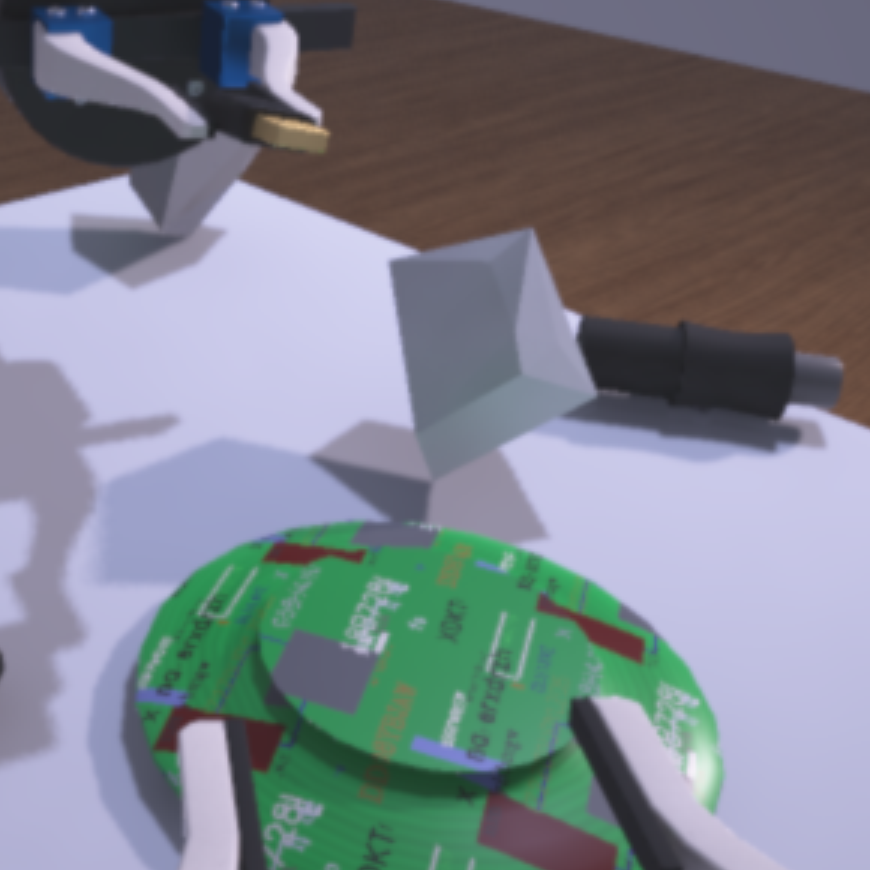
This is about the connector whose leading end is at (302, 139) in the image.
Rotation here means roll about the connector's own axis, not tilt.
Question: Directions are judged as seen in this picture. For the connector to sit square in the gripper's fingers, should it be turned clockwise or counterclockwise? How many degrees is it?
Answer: 12.2° counterclockwise

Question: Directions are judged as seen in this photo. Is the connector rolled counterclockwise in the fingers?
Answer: No

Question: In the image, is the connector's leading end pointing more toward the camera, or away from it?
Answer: Toward

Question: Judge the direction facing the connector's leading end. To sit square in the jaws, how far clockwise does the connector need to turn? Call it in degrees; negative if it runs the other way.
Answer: -12.2

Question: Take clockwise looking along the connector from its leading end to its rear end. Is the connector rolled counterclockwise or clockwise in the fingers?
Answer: Clockwise
